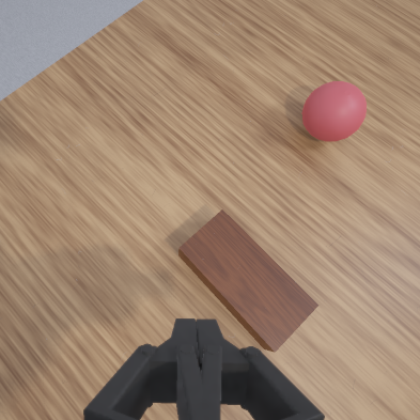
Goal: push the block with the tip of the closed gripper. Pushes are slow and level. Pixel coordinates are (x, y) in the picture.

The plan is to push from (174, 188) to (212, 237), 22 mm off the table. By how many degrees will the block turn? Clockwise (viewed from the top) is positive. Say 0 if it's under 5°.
0
